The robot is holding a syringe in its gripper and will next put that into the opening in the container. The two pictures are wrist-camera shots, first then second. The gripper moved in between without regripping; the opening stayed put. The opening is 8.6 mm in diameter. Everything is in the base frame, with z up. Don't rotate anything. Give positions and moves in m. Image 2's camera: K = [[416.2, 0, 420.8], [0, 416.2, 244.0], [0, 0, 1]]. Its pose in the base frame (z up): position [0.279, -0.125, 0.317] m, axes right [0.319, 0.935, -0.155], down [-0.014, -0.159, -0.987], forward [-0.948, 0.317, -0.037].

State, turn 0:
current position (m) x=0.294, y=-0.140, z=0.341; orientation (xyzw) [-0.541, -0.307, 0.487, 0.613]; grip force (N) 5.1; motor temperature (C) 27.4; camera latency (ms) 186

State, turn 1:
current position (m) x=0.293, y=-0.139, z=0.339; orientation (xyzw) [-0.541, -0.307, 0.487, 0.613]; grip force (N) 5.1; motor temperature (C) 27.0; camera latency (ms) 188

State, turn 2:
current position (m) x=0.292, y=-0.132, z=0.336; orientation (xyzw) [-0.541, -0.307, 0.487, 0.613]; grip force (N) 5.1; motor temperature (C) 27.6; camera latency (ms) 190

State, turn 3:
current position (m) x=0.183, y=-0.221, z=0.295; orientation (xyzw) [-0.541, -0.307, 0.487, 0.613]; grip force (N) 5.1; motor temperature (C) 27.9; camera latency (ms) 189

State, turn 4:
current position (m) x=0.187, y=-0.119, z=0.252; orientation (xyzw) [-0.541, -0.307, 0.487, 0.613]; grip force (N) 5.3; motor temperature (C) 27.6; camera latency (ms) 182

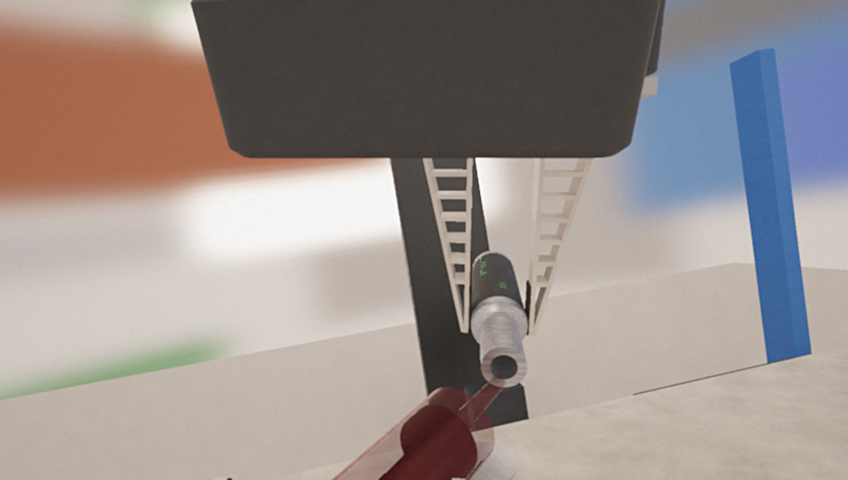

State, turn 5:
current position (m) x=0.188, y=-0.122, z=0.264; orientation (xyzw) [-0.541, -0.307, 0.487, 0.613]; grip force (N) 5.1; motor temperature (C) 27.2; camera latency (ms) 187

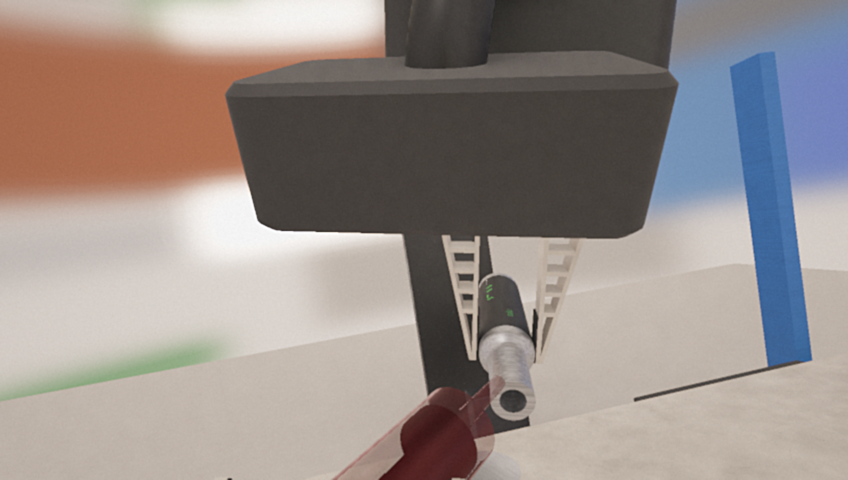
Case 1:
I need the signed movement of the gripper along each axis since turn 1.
x=-0.105, y=0.017, z=-0.075
